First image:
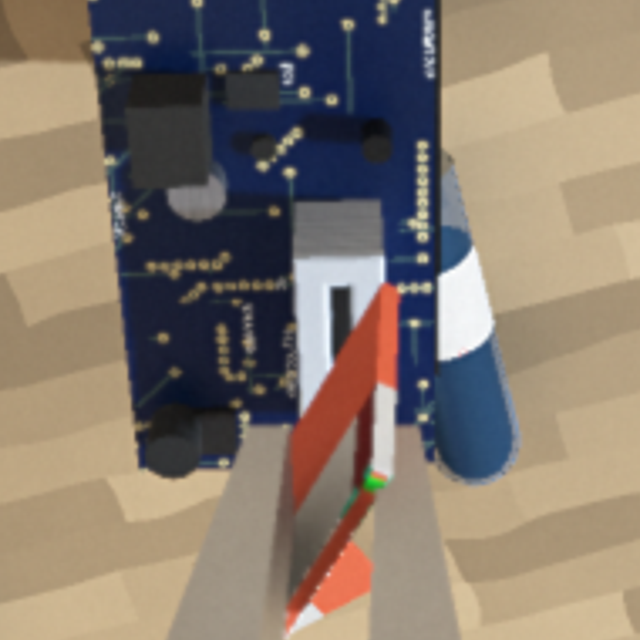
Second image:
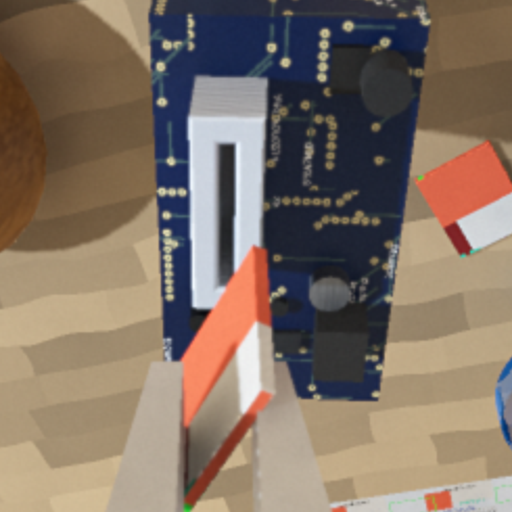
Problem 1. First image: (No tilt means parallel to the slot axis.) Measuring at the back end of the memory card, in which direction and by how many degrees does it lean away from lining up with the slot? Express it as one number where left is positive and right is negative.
+3°
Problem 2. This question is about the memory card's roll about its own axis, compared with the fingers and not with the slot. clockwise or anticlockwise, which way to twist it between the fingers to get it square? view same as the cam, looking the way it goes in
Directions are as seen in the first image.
anticlockwise
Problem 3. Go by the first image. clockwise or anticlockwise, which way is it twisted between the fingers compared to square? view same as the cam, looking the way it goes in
clockwise
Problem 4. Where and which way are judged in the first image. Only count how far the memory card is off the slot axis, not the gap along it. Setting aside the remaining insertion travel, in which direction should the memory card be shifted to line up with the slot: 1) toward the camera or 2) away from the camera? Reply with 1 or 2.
2
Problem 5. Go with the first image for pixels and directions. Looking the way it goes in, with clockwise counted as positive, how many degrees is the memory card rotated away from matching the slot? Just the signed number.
+27
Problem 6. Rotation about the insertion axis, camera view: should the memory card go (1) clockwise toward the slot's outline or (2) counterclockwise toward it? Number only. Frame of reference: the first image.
2
